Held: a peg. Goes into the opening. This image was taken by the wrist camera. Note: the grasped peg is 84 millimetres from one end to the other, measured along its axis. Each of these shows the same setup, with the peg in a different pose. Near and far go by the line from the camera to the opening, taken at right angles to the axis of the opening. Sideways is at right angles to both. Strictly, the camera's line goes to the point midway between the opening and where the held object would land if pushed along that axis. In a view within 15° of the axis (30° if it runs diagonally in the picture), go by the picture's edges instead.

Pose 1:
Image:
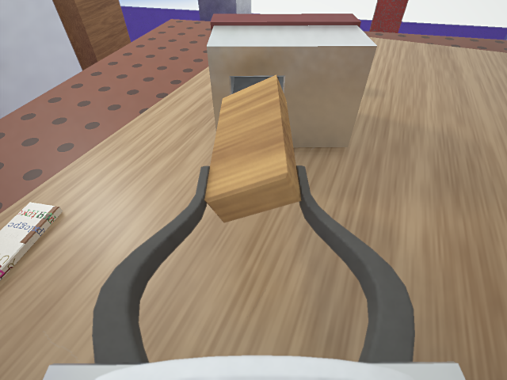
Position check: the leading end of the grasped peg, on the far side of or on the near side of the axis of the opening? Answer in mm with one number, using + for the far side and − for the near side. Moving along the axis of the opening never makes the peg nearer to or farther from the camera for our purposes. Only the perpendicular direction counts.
-6.6
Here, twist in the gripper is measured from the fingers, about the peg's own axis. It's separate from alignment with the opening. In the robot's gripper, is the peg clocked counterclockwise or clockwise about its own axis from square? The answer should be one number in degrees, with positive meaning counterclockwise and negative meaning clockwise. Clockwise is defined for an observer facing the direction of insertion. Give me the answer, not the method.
24
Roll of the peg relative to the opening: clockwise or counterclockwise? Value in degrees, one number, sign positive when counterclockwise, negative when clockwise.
24
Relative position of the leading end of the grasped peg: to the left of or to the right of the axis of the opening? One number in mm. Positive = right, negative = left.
-1.9
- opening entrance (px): [257, 89]
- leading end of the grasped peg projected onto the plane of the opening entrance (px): [254, 80]

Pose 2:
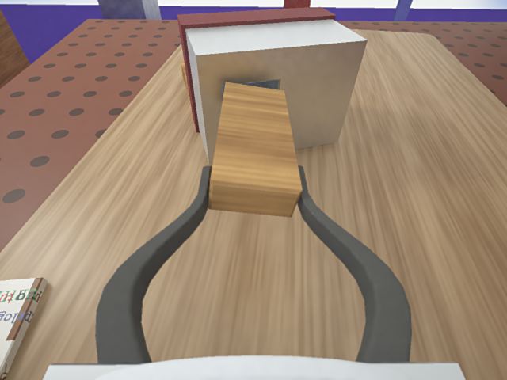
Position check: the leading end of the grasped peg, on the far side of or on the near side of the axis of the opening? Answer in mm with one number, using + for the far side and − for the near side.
-2.7
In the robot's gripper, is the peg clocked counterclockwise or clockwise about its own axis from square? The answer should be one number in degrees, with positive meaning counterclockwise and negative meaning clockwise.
-9
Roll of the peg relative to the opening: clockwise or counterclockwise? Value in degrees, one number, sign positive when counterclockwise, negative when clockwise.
-8
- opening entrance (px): [251, 96]
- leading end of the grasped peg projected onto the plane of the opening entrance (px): [250, 93]

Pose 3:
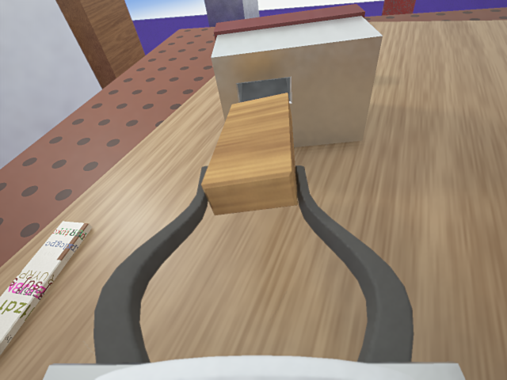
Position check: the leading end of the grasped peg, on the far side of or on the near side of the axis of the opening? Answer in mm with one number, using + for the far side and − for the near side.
-1.4
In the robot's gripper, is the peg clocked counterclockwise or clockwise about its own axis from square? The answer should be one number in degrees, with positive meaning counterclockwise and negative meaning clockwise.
13
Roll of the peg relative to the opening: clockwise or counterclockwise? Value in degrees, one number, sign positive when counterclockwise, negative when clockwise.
7
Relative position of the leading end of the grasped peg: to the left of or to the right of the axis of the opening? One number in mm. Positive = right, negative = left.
-2.1
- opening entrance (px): [264, 93]
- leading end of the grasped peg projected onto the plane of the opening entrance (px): [261, 91]

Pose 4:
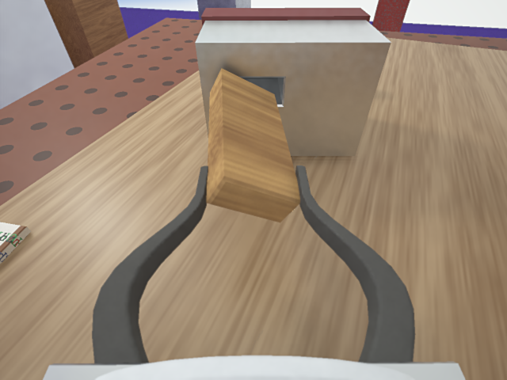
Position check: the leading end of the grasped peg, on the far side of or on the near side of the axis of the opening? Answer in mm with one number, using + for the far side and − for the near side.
-1.2
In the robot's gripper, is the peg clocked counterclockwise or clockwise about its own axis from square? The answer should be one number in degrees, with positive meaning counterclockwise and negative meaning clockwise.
-30
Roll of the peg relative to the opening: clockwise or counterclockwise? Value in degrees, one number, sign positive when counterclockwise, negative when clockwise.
-29
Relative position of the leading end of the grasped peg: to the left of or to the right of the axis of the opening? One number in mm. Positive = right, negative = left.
-6.7
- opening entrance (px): [253, 92]
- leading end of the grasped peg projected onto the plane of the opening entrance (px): [242, 89]

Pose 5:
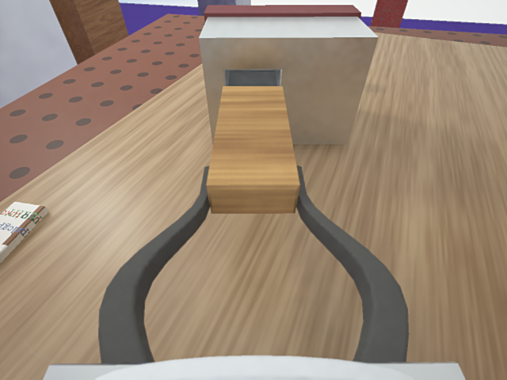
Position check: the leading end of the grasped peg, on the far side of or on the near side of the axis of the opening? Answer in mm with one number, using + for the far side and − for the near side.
0.0
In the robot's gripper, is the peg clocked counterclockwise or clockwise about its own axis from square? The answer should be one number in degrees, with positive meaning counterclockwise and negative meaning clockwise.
0
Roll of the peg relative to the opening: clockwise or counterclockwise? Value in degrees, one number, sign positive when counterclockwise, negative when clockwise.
0
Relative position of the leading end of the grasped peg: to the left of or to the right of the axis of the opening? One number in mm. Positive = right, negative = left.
0.0
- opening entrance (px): [252, 83]
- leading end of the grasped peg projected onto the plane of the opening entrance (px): [252, 83]
